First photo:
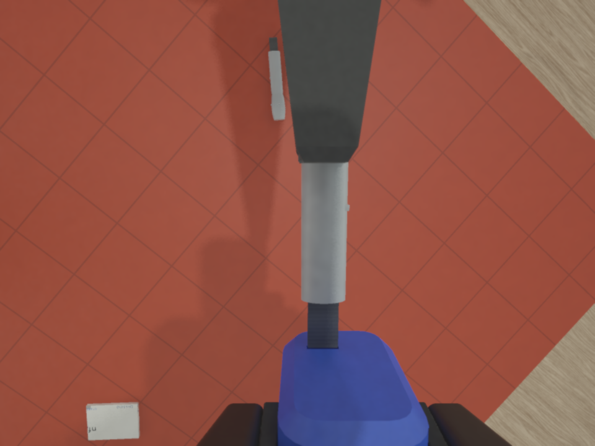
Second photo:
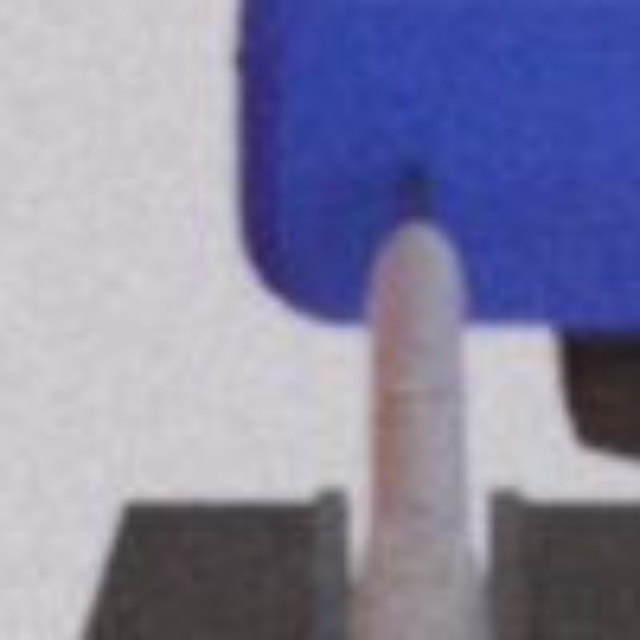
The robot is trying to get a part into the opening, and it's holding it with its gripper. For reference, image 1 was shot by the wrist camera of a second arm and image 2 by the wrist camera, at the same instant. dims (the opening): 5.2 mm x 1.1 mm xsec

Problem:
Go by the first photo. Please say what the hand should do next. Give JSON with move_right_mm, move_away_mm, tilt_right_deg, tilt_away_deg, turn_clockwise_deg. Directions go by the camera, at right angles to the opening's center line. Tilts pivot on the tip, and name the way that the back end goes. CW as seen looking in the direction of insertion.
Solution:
{"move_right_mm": 0.0, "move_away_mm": 0.0, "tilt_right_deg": 0, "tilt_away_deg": 0, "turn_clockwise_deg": 0}
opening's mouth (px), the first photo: [322, 347]
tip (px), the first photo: [322, 346]
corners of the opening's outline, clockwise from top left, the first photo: [306, 345], [338, 345], [338, 349], [306, 349]
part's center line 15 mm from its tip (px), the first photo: [323, 256]
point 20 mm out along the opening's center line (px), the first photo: [324, 225]
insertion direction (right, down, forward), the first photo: [0.00, 0.99, 0.16]
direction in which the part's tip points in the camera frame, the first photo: [0.00, 0.99, 0.16]
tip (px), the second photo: [415, 218]
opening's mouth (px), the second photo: [415, 216]
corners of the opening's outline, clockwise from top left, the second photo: [403, 162], [428, 162], [427, 270], [403, 270]
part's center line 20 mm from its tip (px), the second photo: [417, 433]
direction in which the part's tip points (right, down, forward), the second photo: [0.00, -0.52, 0.85]
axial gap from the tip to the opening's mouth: 0 mm
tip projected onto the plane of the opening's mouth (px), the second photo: [415, 216]
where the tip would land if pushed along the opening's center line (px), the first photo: [322, 347]
